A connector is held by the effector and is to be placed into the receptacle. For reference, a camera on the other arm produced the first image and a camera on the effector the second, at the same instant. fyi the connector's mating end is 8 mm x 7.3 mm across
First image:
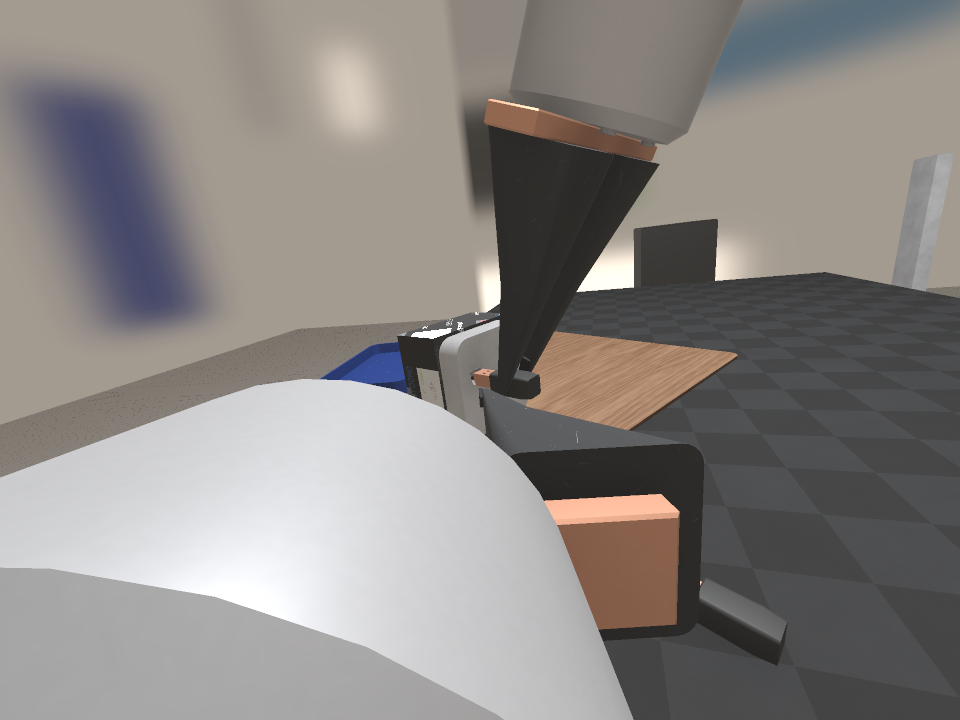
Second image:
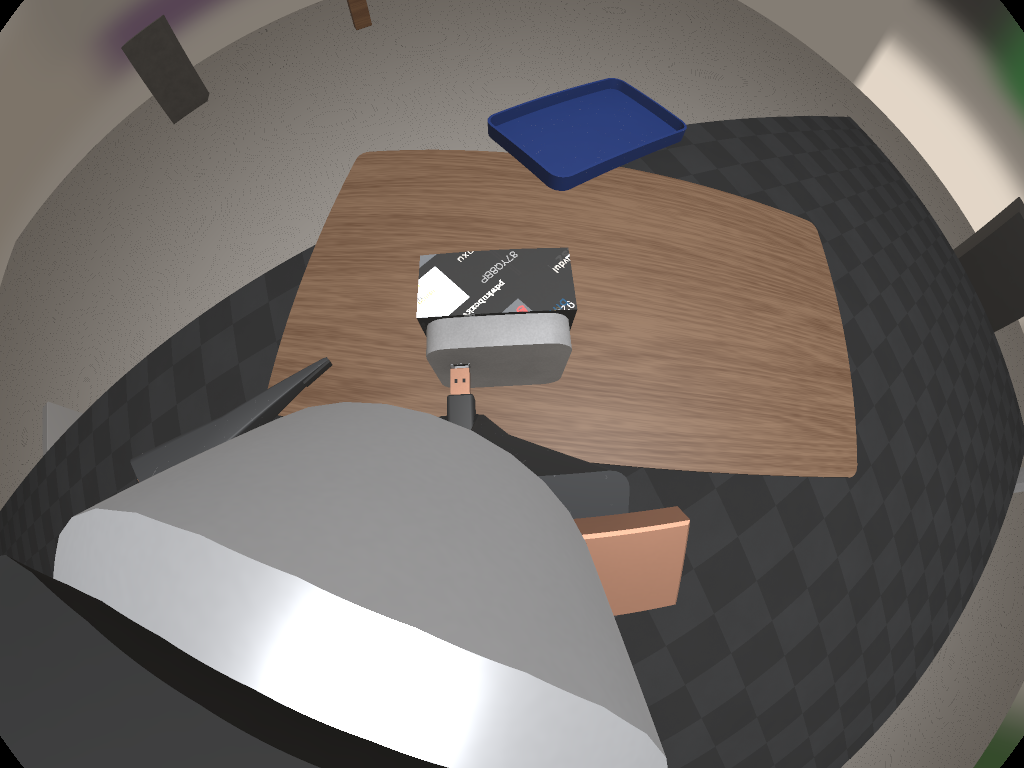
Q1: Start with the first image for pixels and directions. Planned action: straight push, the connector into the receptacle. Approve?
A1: Yes. It's lined up and straight, so slide it straight in.
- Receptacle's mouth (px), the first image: (476, 376)
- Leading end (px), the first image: (478, 377)
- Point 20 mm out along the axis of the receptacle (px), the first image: (506, 381)
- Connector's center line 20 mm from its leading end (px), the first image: (509, 382)
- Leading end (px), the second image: (460, 370)
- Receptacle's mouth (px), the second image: (460, 366)
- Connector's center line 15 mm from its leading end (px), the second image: (461, 404)
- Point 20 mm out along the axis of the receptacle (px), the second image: (461, 412)
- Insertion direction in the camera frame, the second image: [-0.05, -0.96, 0.28]
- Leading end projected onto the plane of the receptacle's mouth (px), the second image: (460, 367)
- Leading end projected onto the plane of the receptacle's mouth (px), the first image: (476, 377)
